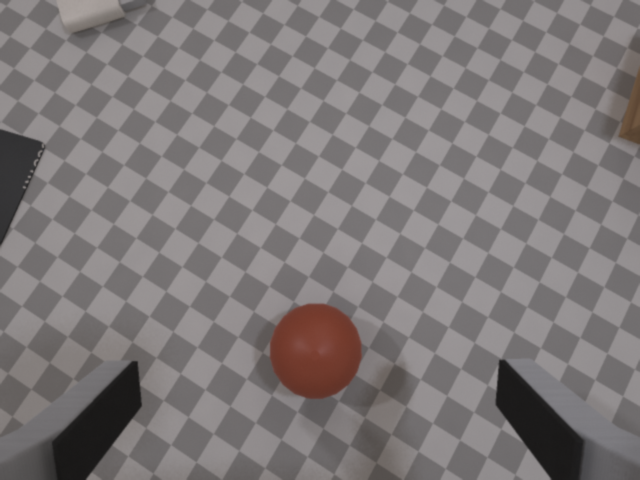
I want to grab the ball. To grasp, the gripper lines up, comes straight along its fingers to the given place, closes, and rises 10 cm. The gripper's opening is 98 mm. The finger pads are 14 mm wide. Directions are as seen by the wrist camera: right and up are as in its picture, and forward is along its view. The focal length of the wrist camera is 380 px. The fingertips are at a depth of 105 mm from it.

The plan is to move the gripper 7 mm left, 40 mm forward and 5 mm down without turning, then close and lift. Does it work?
Yes.

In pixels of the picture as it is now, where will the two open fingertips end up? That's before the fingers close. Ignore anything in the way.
[170, 356] and [428, 355]

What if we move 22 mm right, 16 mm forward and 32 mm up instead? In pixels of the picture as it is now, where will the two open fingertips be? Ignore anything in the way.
[233, 264] and [543, 263]

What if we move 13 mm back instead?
[114, 403] and [521, 402]

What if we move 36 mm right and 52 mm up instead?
[271, 194] and [627, 192]

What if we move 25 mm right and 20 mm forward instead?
[245, 360] and [544, 359]
